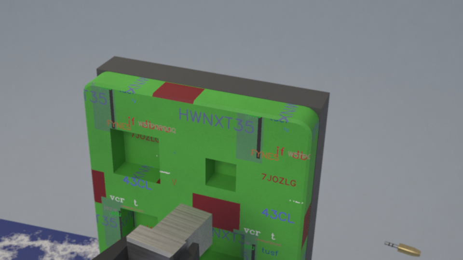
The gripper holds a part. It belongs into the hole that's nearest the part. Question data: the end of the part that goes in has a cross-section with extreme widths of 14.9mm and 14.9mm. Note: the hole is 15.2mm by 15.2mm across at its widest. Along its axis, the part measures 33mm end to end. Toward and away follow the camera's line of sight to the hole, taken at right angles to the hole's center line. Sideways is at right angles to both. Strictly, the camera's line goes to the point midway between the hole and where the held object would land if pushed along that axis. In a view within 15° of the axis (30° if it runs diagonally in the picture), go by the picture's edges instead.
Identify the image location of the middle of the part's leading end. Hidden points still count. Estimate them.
(196, 223)
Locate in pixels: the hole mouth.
(220, 175)
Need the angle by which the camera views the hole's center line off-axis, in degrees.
38.2
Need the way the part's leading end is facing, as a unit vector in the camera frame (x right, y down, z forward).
[0.49, -0.40, 0.77]
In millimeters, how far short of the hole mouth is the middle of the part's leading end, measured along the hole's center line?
37.7 mm
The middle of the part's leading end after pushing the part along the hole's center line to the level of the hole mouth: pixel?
(228, 176)
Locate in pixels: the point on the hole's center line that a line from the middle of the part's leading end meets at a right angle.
(187, 221)
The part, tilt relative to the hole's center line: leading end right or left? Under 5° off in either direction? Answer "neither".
right
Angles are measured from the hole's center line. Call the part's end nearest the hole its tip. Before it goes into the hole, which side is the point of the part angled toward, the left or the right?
It's angled toward the right.
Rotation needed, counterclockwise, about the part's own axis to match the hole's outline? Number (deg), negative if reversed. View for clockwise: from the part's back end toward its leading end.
-1.1
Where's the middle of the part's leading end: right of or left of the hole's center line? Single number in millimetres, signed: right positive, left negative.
3.4
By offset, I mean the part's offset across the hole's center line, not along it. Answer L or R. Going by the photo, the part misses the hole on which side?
R
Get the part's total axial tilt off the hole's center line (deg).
9.5
